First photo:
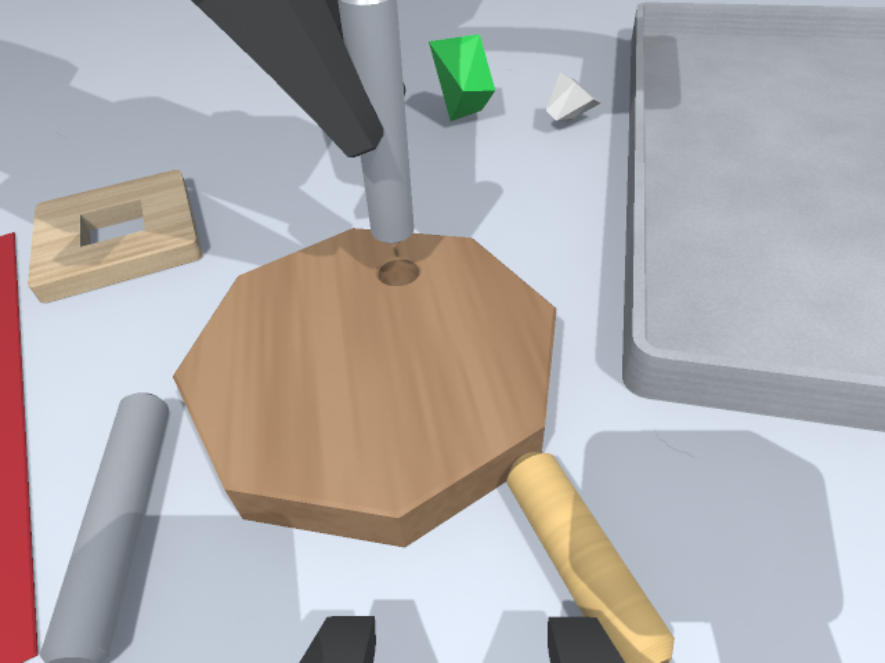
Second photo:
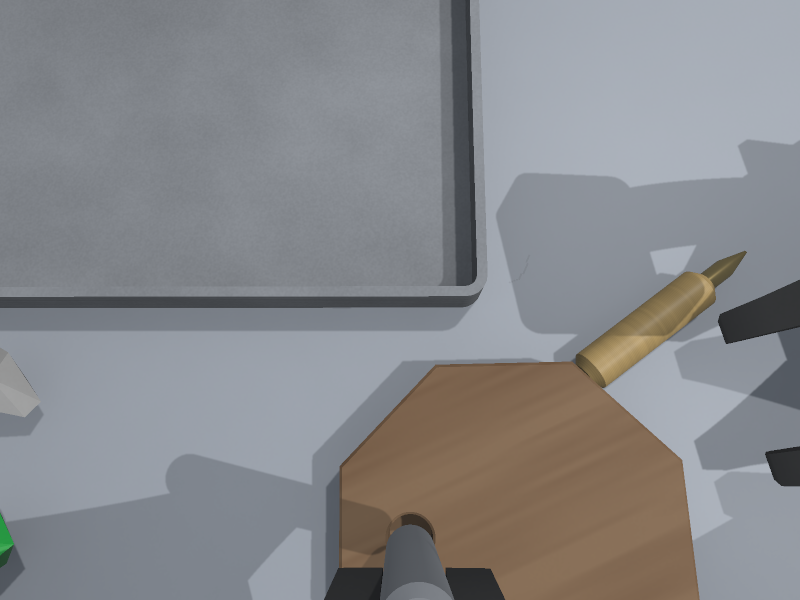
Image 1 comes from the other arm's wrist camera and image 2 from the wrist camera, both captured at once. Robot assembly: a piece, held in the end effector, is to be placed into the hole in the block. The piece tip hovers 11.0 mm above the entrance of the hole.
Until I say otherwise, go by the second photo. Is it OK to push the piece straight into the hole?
Yes. It's lined up and straight, so push it straight in.
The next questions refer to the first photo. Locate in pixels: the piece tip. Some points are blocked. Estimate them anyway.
[393, 233]
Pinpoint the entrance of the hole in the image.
[398, 270]
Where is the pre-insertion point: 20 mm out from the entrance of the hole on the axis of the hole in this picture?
[389, 200]
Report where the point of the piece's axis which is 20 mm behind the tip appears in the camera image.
[384, 155]
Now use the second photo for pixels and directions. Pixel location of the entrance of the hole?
[410, 538]
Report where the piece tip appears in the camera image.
[410, 549]
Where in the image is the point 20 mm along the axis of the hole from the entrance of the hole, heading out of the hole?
[410, 559]
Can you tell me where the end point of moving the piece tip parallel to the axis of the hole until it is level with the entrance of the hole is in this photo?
[410, 538]
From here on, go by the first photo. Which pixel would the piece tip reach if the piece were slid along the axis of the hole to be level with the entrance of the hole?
[398, 270]
